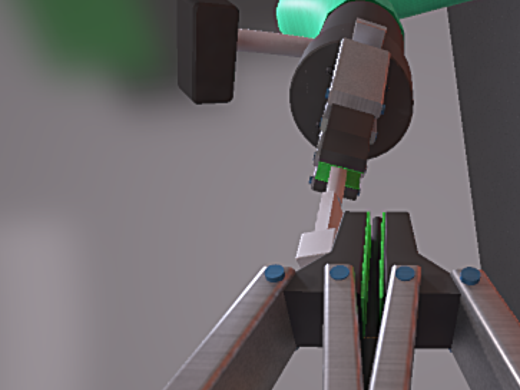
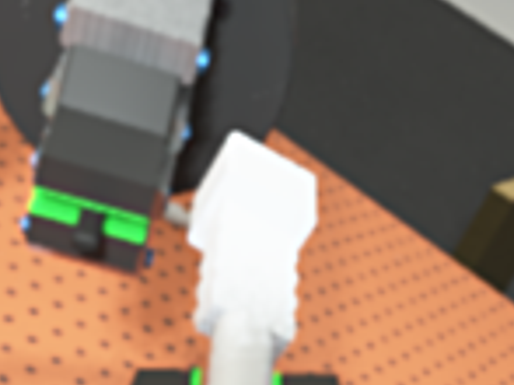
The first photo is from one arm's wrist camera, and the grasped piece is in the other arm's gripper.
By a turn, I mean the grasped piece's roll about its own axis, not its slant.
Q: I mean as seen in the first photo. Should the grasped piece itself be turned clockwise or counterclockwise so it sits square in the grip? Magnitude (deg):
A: clockwise, 28.7°
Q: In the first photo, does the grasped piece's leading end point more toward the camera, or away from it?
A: toward
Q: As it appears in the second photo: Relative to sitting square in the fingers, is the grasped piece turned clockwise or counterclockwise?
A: clockwise
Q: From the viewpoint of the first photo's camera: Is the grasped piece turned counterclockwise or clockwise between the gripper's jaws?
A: counterclockwise
